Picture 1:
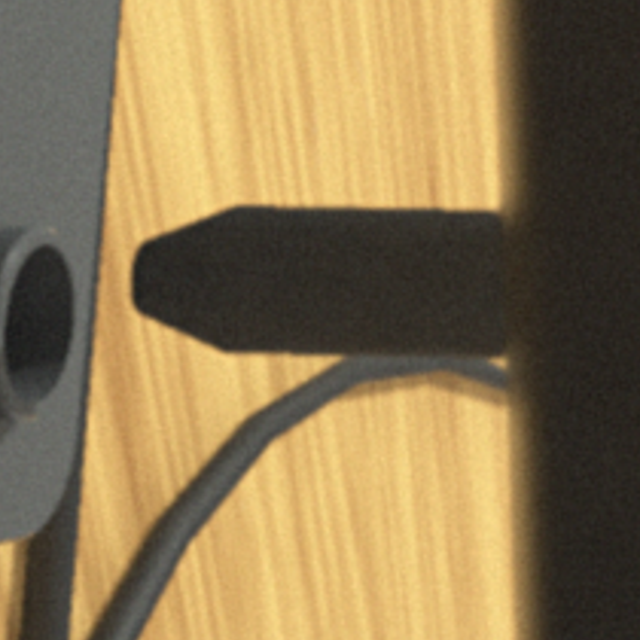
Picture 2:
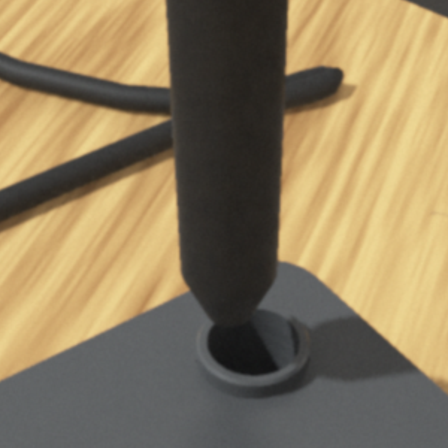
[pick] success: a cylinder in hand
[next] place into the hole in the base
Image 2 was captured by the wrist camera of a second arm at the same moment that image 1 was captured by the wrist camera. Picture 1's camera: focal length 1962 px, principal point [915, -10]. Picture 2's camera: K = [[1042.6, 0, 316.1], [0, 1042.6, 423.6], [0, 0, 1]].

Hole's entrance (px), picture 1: [40, 323]
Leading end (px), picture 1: [144, 277]
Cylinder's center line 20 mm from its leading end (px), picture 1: [410, 282]
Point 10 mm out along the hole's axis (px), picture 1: [174, 325]
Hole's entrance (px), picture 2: [253, 341]
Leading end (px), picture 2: [229, 310]
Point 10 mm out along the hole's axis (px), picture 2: [254, 282]
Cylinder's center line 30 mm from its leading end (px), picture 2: [227, 87]
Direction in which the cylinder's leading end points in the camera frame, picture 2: [-0.06, 0.63, 0.77]
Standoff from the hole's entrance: 7 mm
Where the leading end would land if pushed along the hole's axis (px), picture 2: [229, 352]
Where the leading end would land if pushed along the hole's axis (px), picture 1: [46, 275]
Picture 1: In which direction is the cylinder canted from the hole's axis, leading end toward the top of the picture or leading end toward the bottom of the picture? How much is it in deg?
0.0 degrees
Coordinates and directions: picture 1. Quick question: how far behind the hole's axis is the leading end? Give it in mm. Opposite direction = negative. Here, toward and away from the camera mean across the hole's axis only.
0
